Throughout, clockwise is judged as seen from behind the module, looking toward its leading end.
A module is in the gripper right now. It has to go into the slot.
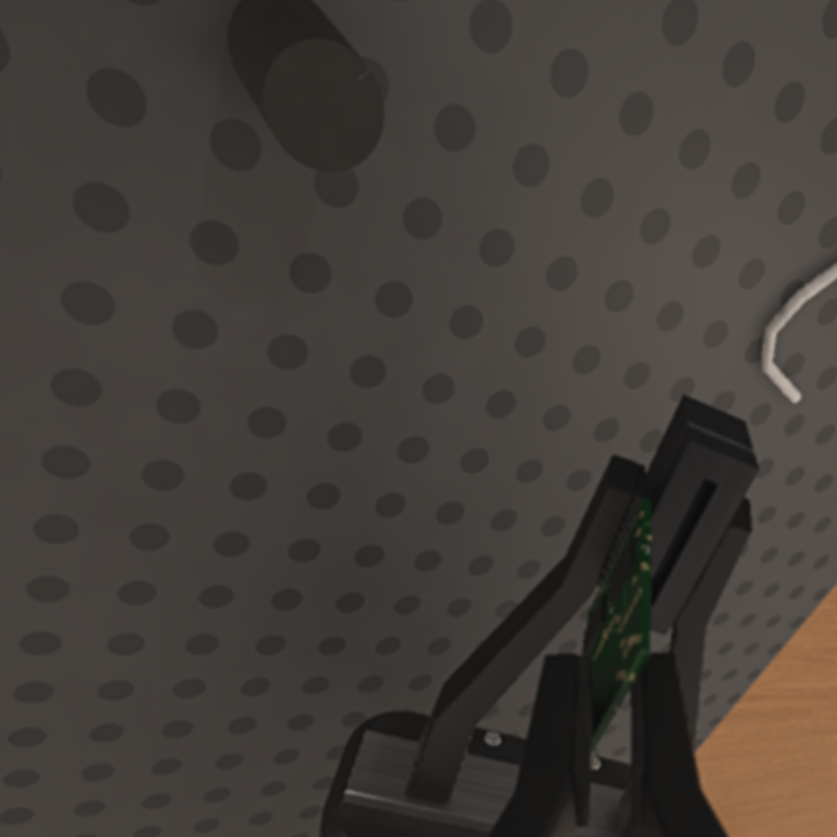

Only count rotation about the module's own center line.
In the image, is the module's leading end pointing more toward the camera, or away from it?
Away
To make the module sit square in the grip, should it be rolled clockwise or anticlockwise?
Anticlockwise
